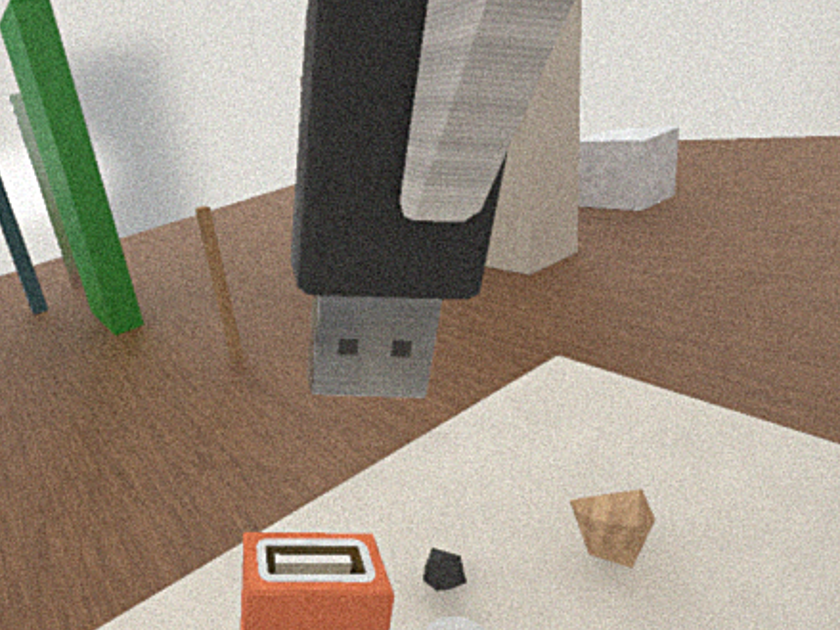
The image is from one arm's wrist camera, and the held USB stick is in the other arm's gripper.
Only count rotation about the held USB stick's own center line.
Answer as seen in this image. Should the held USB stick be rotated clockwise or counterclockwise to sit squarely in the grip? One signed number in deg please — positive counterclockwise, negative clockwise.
8
